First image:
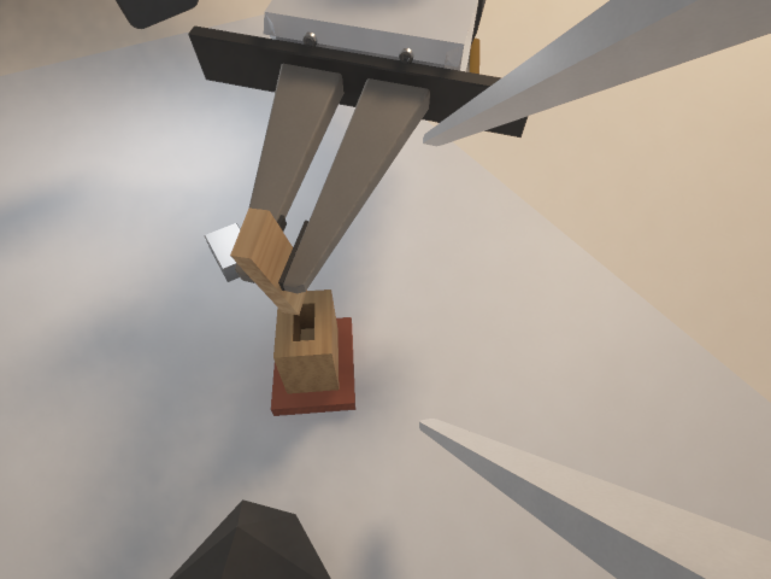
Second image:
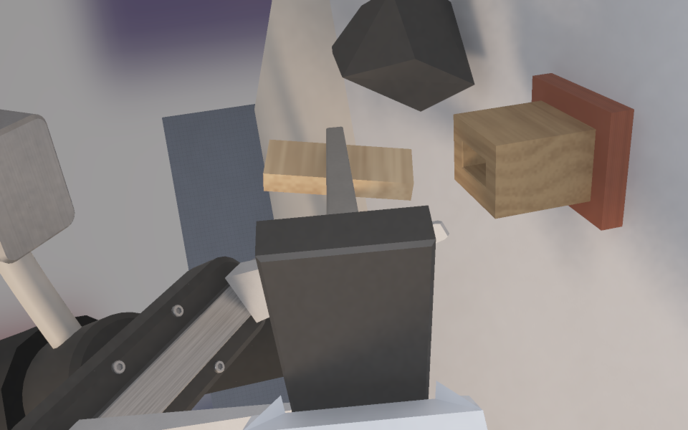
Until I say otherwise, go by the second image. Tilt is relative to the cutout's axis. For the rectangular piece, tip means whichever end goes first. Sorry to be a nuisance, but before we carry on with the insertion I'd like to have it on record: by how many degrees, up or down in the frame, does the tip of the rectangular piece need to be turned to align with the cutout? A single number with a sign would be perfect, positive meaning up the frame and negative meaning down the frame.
+13°
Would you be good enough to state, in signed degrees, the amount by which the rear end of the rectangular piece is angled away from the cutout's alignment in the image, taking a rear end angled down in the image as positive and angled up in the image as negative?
-13°
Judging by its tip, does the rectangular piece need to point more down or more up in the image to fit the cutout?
up
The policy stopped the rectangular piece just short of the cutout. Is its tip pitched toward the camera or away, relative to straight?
Its tip is pitched toward the camera.
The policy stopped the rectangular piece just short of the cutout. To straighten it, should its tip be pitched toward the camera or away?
Its tip should be pitched away from the camera.
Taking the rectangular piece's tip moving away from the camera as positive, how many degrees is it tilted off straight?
-9°
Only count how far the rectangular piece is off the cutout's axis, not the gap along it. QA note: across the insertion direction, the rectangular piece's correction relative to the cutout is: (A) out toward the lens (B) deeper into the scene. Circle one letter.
A
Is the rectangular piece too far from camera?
Yes
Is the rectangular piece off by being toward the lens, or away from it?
Away from the lens, 0.9 mm.
